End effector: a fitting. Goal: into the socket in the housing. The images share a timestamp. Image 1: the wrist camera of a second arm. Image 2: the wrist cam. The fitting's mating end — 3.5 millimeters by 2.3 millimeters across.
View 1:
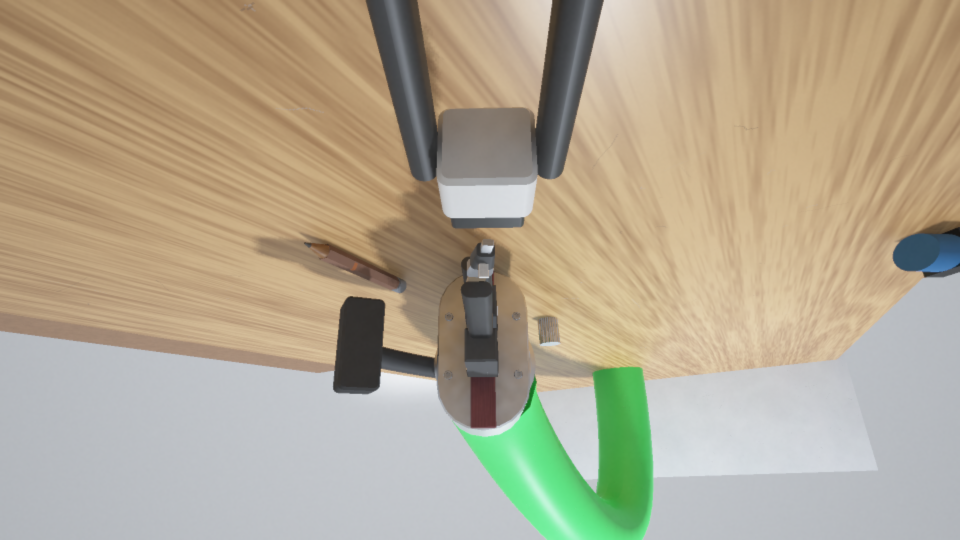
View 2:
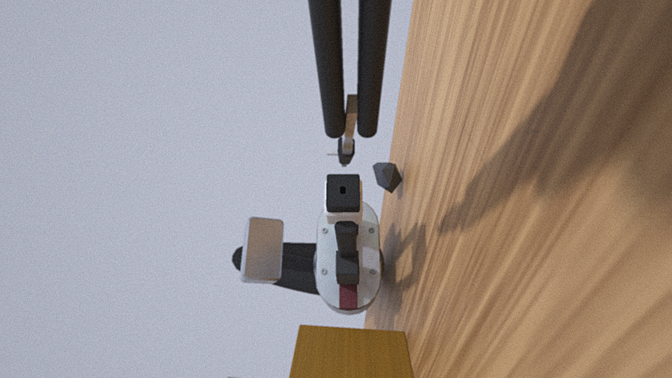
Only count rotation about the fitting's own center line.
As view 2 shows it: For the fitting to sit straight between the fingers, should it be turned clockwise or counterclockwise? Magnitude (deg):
0.2° counterclockwise
